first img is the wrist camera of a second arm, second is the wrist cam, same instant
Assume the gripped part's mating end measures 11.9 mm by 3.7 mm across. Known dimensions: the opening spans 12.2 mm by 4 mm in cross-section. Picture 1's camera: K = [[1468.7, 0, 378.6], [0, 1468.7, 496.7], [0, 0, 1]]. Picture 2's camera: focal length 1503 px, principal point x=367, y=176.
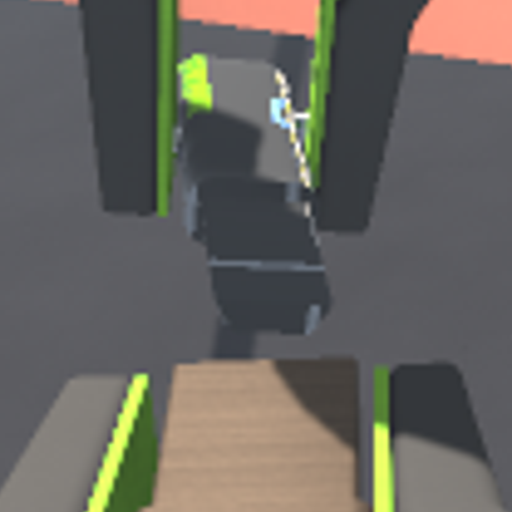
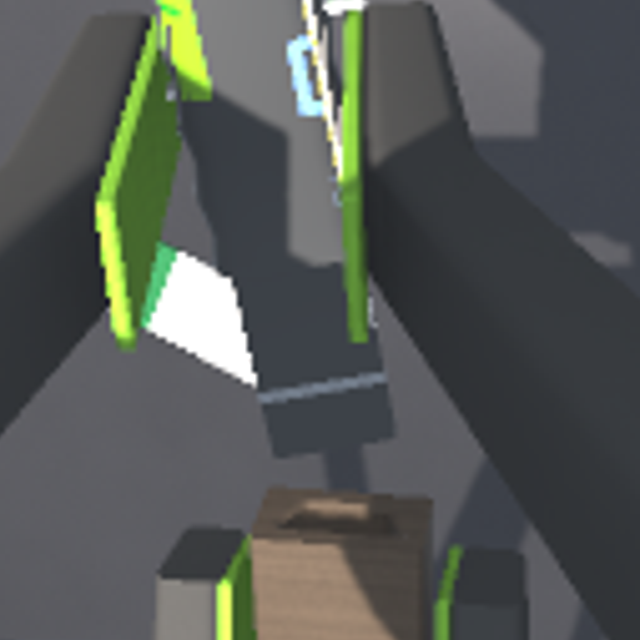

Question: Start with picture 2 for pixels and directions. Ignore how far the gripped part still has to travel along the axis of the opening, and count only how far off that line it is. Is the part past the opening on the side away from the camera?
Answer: No
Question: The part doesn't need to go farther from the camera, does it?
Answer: Yes, it does.
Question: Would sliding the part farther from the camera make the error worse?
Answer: No
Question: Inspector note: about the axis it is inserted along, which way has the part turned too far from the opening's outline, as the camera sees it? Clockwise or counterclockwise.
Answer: counterclockwise
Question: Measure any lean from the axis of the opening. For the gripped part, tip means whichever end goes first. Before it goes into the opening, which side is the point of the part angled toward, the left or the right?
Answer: It's angled toward the right.
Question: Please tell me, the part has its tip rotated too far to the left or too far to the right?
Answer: Too far to the right.
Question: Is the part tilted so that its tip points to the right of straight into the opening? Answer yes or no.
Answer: yes
